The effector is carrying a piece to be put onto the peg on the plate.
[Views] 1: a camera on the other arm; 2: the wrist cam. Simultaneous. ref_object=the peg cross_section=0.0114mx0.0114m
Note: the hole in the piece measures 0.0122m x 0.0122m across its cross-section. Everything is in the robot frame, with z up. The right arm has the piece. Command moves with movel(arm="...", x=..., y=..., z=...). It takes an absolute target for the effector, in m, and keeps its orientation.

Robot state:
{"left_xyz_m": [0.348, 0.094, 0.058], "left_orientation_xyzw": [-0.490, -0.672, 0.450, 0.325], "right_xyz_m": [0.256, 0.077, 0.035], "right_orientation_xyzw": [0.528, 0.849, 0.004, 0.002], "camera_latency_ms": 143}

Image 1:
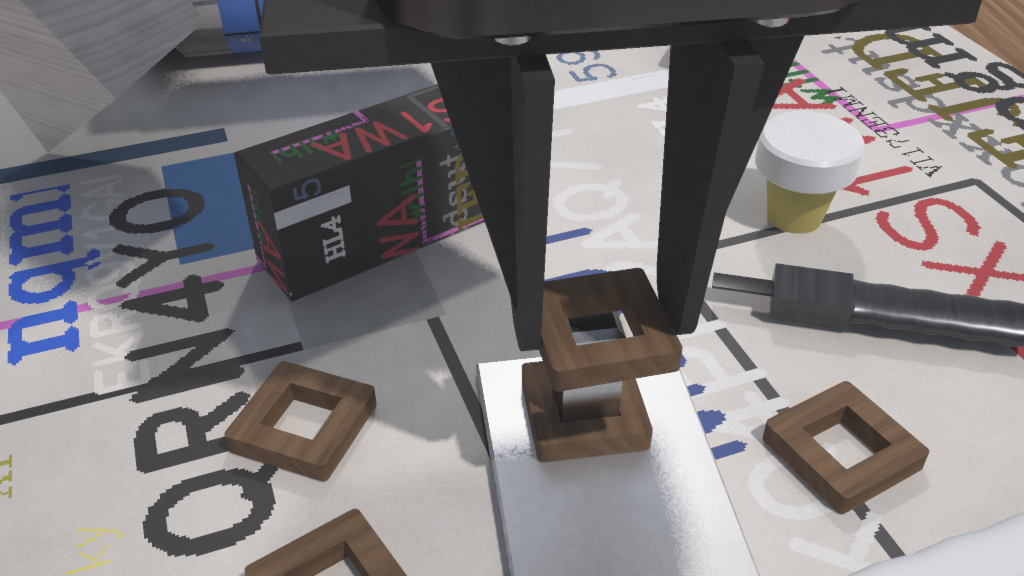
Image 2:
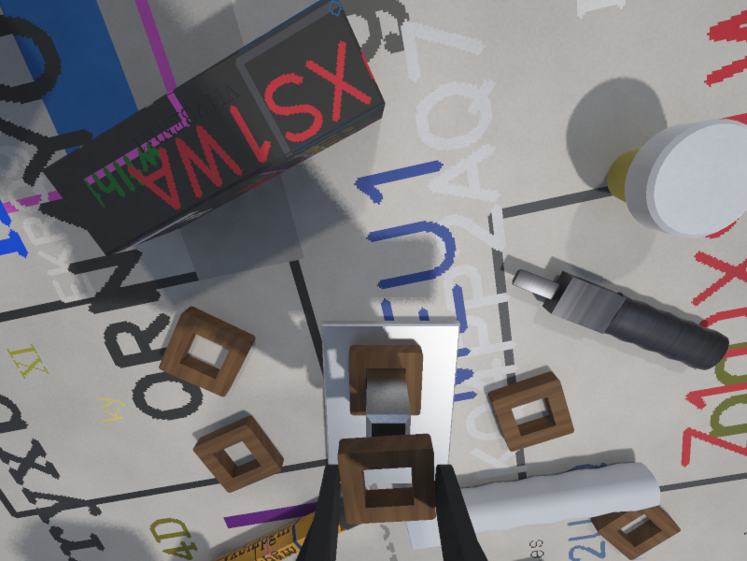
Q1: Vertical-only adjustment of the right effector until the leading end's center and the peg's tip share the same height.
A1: movel(arm="right", x=0.256, y=0.077, z=0.033)
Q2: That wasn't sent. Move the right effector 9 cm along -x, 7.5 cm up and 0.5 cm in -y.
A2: movel(arm="right", x=0.166, y=0.072, z=0.110)
